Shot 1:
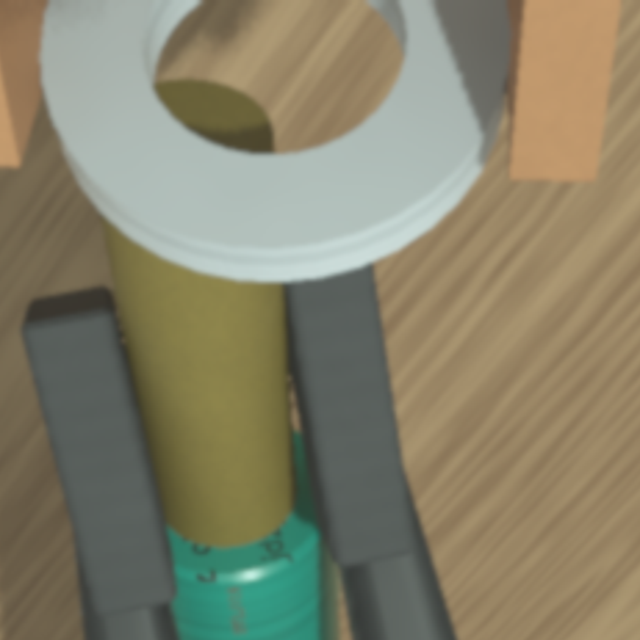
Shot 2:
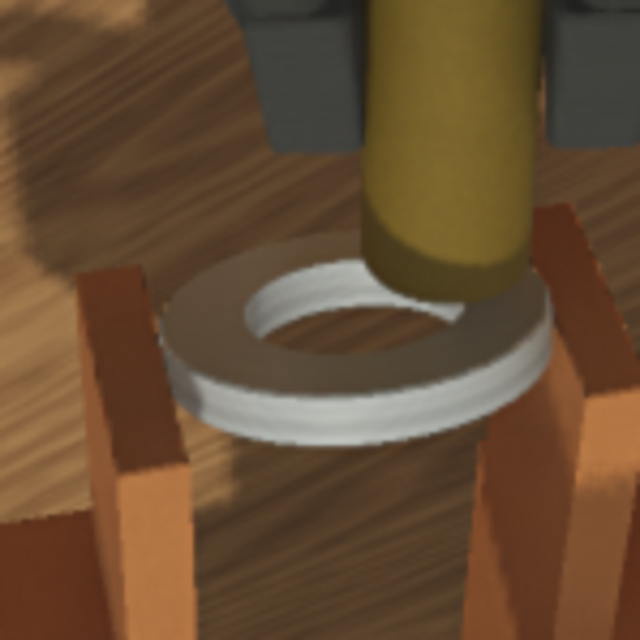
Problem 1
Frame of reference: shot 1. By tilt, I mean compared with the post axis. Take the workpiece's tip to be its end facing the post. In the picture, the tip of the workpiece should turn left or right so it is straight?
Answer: left

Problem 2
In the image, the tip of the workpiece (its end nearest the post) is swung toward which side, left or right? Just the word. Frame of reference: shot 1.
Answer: right

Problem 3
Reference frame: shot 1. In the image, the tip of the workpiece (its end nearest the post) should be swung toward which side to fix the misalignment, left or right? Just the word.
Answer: left

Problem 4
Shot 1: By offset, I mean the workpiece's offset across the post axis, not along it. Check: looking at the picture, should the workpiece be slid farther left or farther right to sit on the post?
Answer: Farther left

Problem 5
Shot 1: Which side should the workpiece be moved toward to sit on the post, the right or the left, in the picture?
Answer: left

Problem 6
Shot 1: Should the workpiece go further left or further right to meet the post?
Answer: left

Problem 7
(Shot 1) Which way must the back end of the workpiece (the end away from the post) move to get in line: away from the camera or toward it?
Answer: Away from the camera

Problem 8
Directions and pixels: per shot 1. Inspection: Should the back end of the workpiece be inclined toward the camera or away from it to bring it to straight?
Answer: The back end should be inclined 15° away from the camera.
